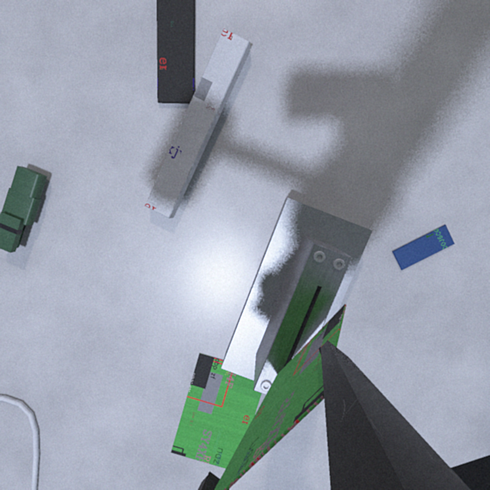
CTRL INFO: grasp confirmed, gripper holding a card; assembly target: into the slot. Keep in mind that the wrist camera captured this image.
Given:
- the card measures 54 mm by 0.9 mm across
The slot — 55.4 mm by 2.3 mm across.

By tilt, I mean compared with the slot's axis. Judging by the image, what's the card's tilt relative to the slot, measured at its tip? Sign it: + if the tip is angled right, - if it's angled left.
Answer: 15.6°
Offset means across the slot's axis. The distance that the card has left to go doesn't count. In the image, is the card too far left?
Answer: No
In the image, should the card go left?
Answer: Yes
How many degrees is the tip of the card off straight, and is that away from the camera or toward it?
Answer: 4.7°, away from the camera
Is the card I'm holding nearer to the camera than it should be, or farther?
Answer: It's farther than it should be.
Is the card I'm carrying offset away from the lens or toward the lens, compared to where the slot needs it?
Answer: It's offset away from the lens.
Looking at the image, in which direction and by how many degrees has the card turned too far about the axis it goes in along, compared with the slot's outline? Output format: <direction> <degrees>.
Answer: clockwise 17.9
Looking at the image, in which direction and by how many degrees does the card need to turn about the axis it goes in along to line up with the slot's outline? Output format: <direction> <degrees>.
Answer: counterclockwise 17.9
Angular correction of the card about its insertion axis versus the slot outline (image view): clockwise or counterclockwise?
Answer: counterclockwise
